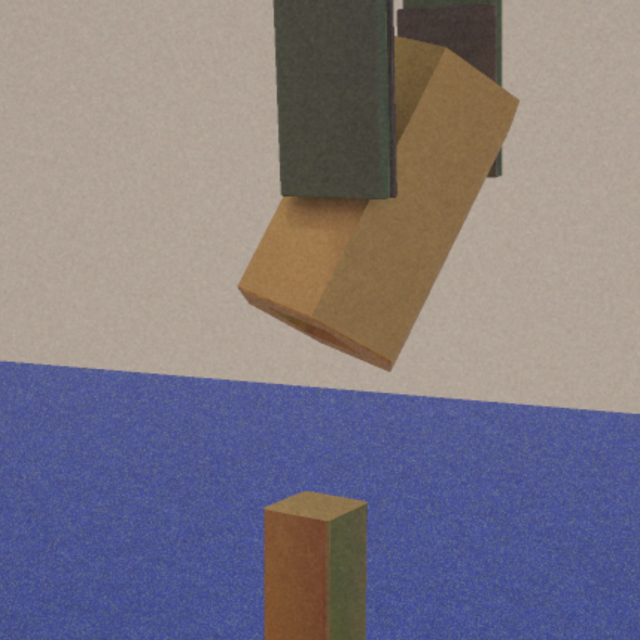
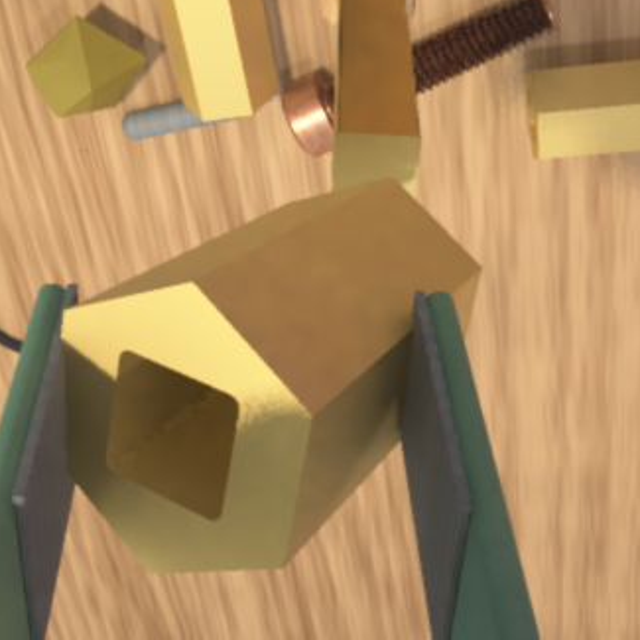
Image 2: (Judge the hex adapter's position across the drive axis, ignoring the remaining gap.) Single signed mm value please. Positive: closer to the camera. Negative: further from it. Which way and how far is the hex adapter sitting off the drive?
-0.8
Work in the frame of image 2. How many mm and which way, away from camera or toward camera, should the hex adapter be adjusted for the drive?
0.8 mm toward the camera.
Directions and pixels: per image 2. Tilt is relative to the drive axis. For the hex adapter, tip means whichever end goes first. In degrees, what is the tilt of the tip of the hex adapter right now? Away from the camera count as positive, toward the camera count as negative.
+18°
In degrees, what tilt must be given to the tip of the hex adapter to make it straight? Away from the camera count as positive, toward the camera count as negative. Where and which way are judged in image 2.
-18°
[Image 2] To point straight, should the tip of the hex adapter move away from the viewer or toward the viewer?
toward
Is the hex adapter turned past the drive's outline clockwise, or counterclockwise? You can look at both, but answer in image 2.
clockwise
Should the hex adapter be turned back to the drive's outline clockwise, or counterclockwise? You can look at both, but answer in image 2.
counterclockwise
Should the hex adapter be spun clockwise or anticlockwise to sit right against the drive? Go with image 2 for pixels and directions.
anticlockwise
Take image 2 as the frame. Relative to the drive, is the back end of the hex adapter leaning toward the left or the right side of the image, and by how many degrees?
Toward the left side, 23 degrees
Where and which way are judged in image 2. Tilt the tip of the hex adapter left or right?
Left
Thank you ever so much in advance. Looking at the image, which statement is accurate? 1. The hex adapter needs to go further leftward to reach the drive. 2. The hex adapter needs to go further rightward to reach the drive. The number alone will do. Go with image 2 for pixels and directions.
2
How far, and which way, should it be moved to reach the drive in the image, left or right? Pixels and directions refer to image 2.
1.1 mm right
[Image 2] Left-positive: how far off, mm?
1.1 mm
